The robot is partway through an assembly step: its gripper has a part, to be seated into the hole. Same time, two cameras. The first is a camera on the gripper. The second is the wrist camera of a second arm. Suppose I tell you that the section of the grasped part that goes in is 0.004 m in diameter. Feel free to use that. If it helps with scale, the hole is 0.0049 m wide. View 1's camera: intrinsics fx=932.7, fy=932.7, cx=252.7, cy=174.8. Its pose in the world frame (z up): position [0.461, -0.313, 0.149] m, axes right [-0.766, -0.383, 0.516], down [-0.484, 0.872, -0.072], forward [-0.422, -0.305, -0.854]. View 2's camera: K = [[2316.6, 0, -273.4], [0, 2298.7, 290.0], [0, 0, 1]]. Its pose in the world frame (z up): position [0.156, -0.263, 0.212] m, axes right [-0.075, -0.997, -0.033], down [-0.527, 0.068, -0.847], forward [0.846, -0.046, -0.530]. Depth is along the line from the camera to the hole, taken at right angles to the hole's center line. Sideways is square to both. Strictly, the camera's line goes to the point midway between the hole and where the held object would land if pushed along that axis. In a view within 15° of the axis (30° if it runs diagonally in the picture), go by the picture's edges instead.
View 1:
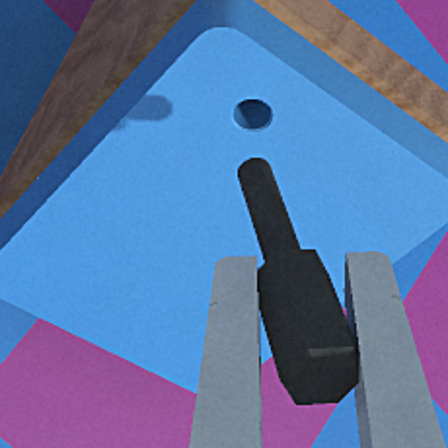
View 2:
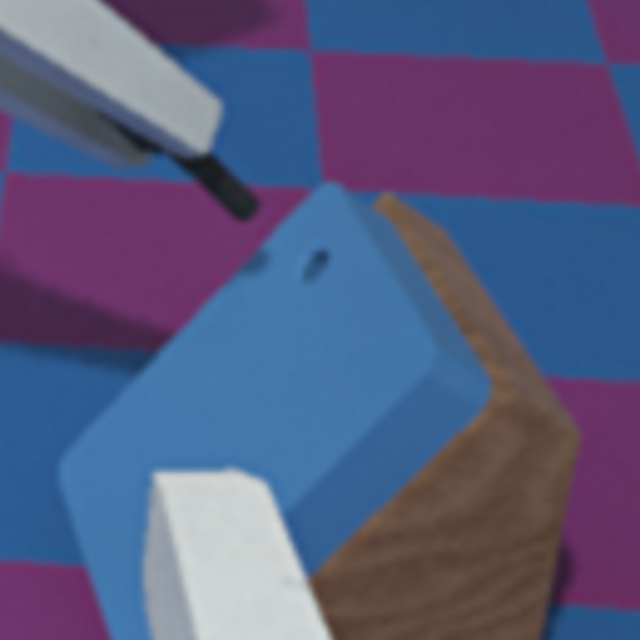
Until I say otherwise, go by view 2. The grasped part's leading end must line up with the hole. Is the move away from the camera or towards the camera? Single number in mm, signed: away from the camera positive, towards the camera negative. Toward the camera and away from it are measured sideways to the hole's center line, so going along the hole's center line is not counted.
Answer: -1
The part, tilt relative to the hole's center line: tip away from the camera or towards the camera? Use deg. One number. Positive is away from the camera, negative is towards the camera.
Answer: 8
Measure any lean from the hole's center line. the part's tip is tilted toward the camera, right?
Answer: no
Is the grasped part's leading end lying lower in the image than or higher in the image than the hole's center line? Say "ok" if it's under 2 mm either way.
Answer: ok
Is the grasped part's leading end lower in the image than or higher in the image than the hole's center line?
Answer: higher
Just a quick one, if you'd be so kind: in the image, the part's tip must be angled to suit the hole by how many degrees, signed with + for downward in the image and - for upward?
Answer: -8°
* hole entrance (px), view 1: [252, 115]
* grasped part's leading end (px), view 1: [253, 170]
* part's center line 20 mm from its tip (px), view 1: [292, 285]
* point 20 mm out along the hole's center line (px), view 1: [254, 222]
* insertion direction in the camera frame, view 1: [-0.01, -0.64, 0.76]
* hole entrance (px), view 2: [313, 265]
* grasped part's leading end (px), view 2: [248, 210]
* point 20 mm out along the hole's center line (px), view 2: [204, 193]
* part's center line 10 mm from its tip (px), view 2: [204, 168]
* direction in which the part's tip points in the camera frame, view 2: [0.68, 0.53, 0.50]
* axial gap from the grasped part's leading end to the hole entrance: 13 mm
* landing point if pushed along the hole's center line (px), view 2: [317, 255]
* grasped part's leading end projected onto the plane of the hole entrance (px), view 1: [252, 106]
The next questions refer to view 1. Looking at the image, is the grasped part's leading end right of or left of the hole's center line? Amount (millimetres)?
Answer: 0 mm
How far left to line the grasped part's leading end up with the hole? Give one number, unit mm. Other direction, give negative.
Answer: 0
